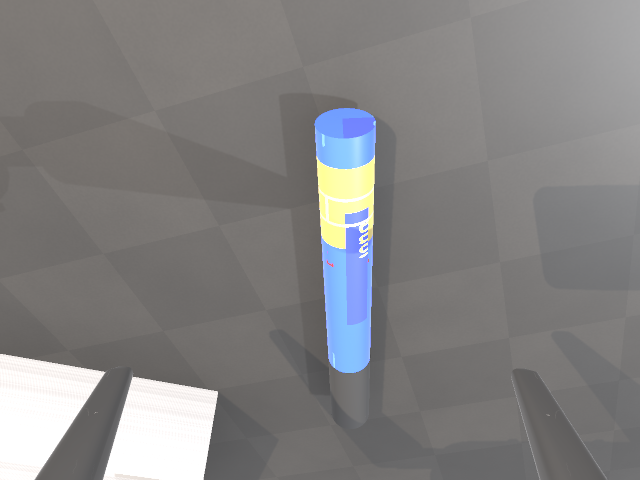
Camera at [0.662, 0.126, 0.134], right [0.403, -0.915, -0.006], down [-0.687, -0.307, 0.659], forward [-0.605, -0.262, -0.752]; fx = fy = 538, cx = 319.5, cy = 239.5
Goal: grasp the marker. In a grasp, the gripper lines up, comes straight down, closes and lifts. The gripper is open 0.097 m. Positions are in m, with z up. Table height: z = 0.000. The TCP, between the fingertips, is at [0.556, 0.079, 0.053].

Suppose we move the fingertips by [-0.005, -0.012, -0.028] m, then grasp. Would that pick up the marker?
No.

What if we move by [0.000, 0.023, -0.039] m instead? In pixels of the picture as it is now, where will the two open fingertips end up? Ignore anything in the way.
[90, 242] and [414, 244]
